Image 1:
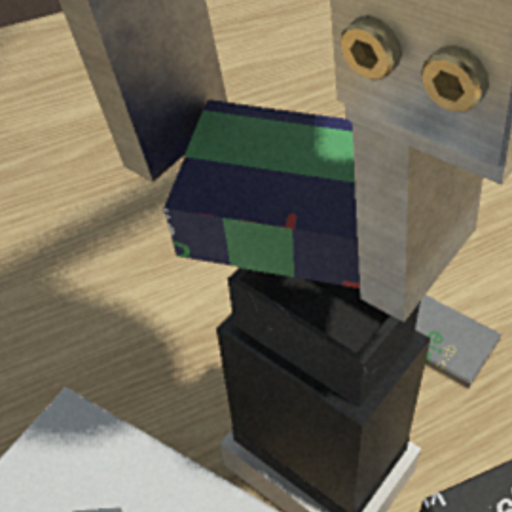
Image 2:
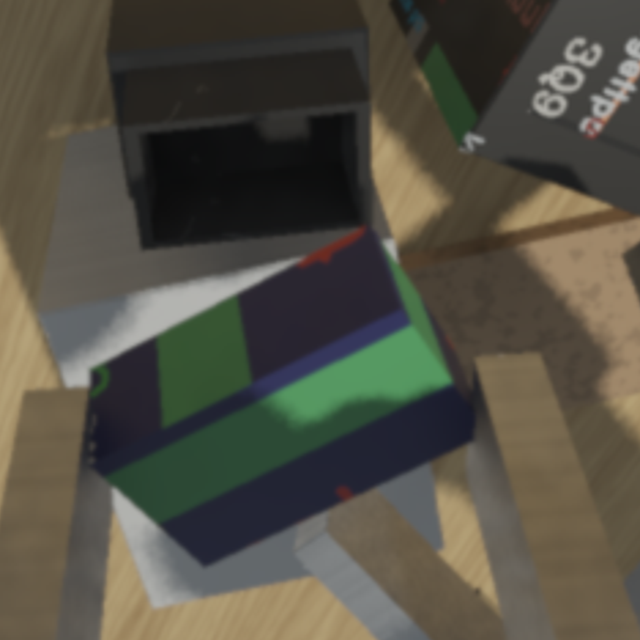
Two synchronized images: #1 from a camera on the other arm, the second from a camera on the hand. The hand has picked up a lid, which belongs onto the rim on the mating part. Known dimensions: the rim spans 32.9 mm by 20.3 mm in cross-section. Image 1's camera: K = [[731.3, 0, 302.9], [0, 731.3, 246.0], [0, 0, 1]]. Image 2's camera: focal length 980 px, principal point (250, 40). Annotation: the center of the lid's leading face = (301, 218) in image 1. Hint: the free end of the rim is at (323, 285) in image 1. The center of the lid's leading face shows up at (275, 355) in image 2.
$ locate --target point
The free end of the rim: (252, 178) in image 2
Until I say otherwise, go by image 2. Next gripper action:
Tilt the lid's back end 3 degrees left and 5 degrees to the near side, pivoting on its leading end. Roll it 26 degrees clockwise, as seen from its back end. Move the lid 0.72 cm to the near side. Then push it straight on.
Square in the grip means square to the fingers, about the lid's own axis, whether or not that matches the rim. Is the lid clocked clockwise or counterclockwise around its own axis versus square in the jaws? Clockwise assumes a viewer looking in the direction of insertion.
Counterclockwise
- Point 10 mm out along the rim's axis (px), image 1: (324, 252)
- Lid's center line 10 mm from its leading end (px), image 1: (300, 179)
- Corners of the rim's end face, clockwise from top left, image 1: (226, 278), (289, 218), (422, 293), (363, 364)
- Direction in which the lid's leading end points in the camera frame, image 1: [0.01, 0.58, 0.81]
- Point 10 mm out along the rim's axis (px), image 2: (258, 223)
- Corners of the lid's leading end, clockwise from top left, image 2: (88, 366), (369, 221), (452, 344), (195, 469)
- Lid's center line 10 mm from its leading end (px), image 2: (290, 427)
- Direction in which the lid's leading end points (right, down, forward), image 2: [-0.13, -0.51, 0.85]
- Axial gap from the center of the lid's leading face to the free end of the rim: 2.55 cm
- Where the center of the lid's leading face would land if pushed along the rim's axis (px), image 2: (258, 221)
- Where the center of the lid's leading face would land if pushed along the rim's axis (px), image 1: (302, 309)
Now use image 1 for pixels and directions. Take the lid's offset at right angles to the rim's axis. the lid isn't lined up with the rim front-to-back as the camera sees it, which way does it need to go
back, away from the camera
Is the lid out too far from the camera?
No
